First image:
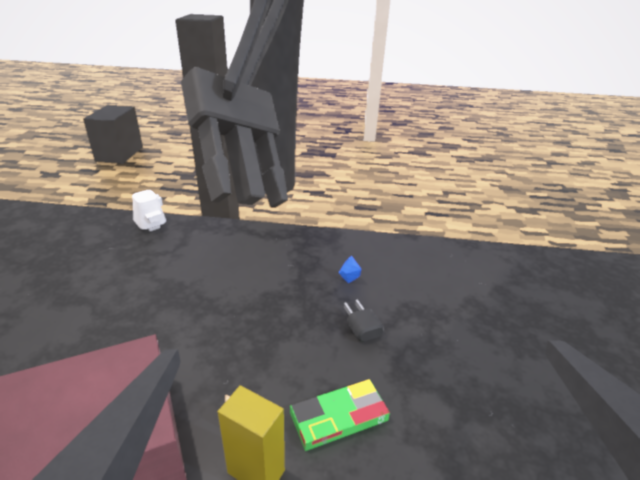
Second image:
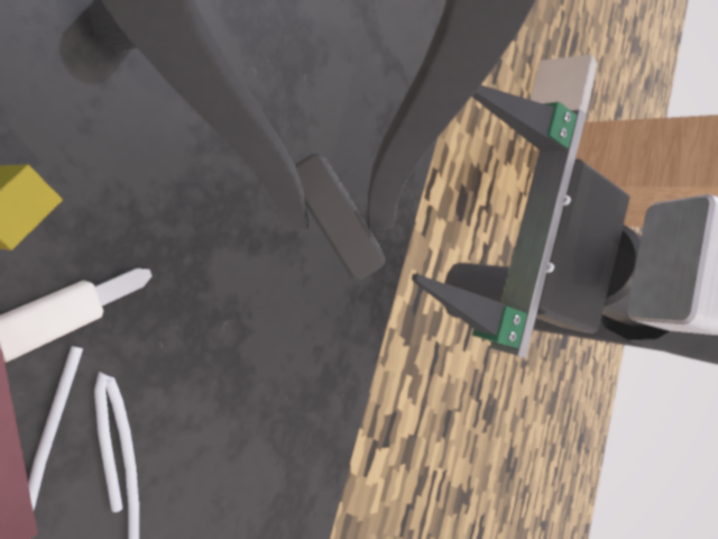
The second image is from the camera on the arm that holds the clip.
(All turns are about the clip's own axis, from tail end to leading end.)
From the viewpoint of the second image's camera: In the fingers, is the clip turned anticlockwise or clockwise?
Anticlockwise

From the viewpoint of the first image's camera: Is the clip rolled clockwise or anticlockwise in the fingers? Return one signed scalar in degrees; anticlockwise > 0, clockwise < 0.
-31.6

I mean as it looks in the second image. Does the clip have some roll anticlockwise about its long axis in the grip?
Yes

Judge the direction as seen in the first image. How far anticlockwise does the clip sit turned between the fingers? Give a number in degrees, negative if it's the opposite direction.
-31.6
